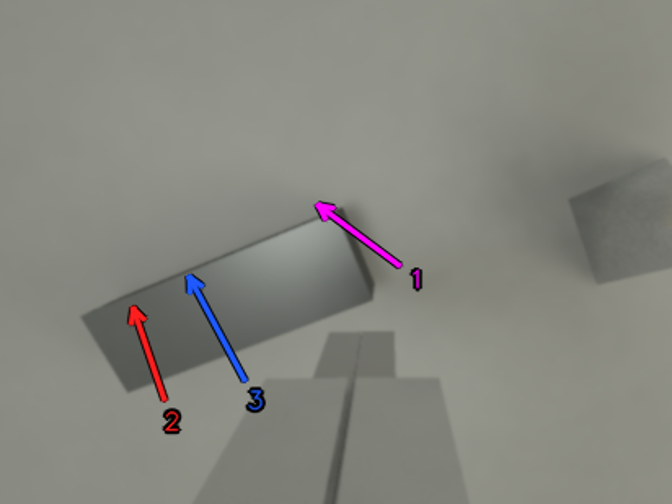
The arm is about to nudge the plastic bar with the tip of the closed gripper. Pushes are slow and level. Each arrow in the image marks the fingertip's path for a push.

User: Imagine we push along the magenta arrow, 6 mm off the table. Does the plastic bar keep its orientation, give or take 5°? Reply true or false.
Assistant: false
